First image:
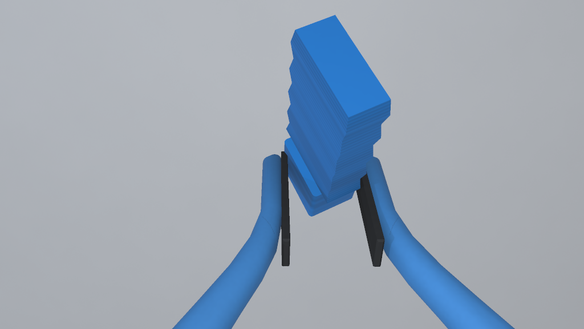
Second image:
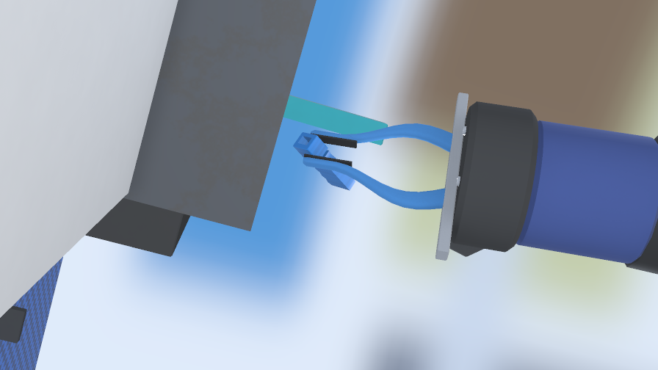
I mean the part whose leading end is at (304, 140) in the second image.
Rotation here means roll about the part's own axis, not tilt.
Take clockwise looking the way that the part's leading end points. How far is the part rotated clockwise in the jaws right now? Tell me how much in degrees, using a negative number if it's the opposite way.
-25.7

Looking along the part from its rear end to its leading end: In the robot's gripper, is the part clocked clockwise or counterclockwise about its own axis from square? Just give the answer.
Counterclockwise

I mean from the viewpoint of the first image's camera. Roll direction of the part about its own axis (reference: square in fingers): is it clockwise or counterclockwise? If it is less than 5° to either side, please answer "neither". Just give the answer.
Counterclockwise

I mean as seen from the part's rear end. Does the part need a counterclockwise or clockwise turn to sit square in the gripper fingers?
Clockwise
